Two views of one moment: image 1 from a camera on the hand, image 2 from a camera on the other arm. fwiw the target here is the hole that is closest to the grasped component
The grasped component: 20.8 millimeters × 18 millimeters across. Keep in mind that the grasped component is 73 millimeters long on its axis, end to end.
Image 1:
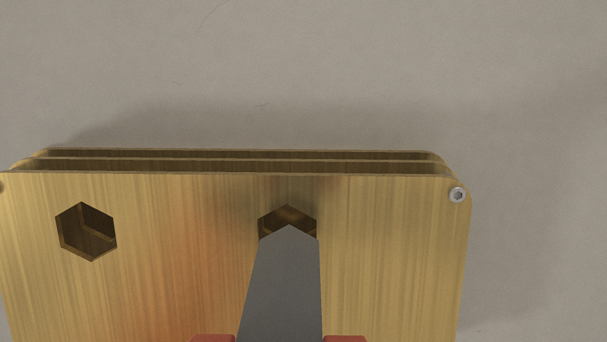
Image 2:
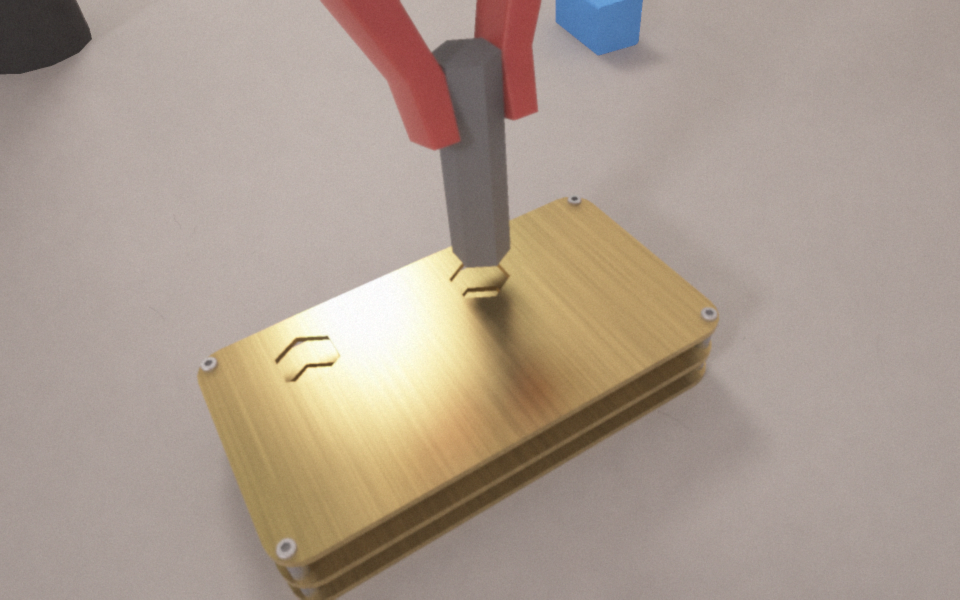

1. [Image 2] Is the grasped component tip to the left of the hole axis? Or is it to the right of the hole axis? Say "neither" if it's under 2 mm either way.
neither
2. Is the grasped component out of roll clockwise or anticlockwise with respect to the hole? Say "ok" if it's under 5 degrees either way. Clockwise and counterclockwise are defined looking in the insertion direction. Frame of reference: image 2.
ok
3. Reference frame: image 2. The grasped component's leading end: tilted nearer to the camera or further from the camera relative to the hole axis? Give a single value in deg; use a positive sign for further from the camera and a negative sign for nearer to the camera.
-2
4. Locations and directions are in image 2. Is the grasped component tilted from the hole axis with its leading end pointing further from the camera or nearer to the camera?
nearer
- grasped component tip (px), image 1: [289, 255]
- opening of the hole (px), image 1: [286, 235]
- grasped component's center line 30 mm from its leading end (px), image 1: [284, 312]
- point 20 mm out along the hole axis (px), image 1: [282, 266]
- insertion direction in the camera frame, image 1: [0.03, -0.33, 0.94]
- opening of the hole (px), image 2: [479, 277]
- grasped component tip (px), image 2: [481, 250]
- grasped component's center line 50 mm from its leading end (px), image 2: [470, 125]
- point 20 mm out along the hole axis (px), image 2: [475, 236]
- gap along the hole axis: 12.9 mm
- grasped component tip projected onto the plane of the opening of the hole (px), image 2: [483, 276]
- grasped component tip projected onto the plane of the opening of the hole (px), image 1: [291, 236]
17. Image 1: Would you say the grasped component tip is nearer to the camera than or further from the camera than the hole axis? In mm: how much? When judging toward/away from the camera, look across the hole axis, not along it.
further, 0.1 mm
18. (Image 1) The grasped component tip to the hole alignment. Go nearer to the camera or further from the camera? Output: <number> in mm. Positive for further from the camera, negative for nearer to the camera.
-0.1
